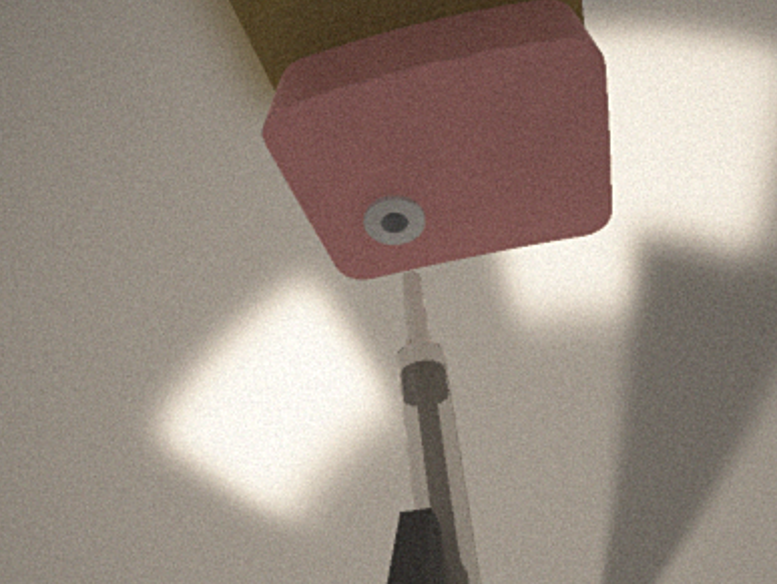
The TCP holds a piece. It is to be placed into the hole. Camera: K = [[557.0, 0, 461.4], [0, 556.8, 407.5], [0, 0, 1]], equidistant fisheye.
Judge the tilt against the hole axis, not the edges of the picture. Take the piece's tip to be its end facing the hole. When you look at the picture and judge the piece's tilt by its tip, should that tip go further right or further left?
The tip should go further right.

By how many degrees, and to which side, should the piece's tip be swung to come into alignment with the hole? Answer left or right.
4.4 degrees, right
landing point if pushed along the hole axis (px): (409, 229)
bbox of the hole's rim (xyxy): [380, 212, 408, 233]
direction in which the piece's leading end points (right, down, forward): [-0.15, -0.89, 0.42]

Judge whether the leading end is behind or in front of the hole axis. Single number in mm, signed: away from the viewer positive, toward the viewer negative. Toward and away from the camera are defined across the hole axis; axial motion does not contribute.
+2.3

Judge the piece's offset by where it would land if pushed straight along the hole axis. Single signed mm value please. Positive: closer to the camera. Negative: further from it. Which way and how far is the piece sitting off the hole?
-2.3

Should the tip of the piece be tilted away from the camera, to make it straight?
Yes
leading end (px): (410, 276)
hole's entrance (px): (394, 223)
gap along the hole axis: 17.1 mm
